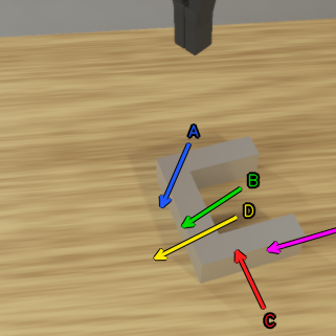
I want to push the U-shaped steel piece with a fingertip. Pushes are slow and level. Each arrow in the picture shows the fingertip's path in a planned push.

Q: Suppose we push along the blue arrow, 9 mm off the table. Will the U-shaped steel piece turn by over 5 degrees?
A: Yes
